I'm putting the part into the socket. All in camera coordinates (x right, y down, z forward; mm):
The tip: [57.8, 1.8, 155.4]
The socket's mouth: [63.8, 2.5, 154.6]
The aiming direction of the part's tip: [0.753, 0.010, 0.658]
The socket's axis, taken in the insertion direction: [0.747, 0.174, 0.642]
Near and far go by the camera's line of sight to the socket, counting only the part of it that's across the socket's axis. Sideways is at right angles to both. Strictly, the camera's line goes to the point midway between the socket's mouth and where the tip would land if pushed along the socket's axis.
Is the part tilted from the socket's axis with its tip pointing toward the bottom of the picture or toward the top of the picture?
Up
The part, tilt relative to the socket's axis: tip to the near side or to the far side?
Far side
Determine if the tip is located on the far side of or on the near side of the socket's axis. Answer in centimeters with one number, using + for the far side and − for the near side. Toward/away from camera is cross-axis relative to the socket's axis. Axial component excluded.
0.4
